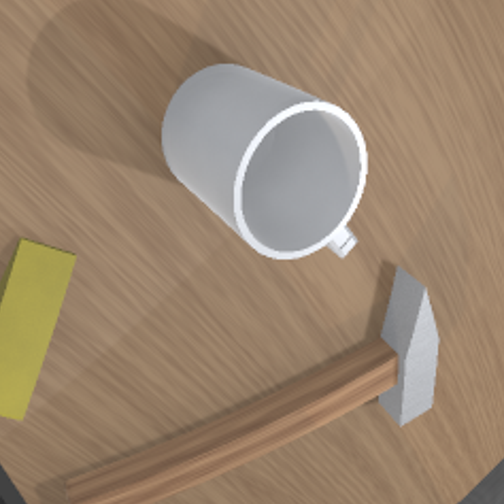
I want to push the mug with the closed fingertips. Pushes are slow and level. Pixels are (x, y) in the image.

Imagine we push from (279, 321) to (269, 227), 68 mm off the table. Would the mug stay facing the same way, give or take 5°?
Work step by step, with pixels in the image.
In the image, it goes mostly up.
The center of mass is at (260, 158). Projected to the push's height, it's at (297, 182).
The push's line passes left of the center of mass.
Pushing up, left of the center of mass, turns it clockwise.
Answer: No.
